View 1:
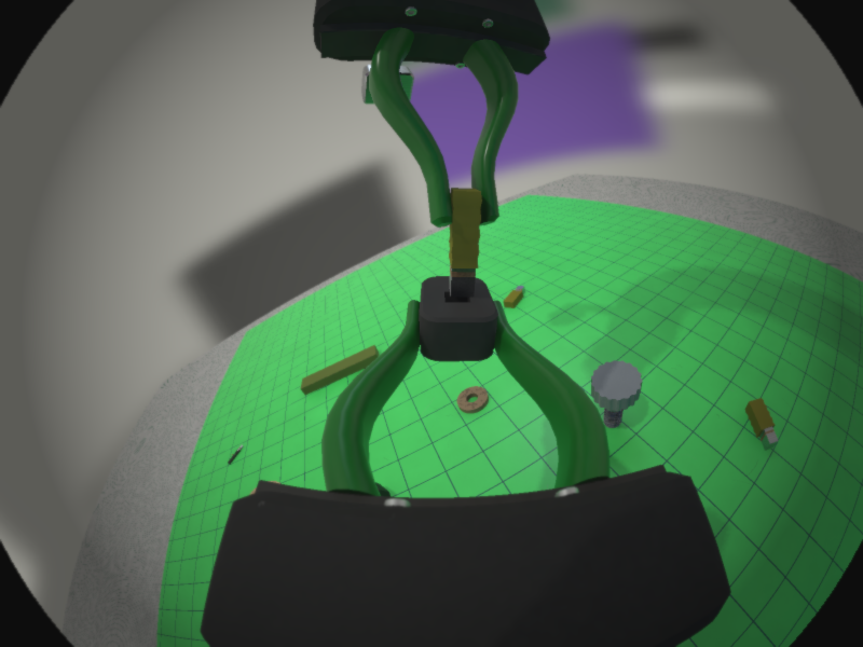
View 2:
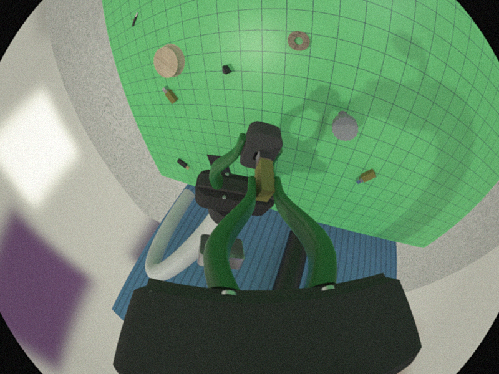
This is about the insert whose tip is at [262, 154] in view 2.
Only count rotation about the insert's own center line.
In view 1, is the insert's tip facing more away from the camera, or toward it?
Away
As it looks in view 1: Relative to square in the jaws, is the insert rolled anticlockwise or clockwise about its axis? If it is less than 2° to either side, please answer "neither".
Clockwise
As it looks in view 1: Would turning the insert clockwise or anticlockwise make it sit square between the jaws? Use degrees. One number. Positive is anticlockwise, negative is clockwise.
16
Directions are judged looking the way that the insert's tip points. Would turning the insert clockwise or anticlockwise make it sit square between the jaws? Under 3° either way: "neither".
Anticlockwise
